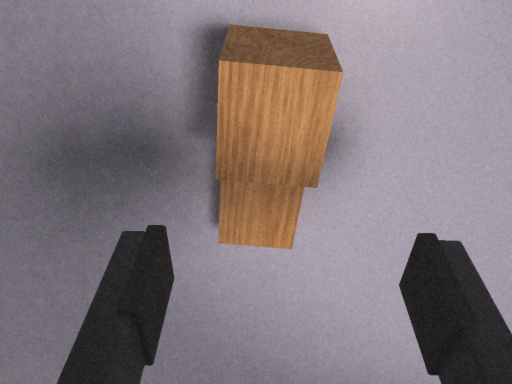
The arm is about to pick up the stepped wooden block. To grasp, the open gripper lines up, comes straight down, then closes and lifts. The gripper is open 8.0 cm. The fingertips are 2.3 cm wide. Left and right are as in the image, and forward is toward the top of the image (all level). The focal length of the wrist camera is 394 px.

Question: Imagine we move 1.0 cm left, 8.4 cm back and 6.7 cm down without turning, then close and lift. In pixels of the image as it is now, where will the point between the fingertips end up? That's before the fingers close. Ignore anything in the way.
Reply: (260, 272)

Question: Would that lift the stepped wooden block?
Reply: No.

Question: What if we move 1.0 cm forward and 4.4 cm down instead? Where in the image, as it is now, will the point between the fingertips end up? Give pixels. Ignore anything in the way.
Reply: (285, 160)

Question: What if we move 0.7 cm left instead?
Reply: (268, 256)

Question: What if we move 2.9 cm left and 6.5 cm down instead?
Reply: (220, 154)

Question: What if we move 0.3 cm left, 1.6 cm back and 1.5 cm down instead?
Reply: (278, 256)
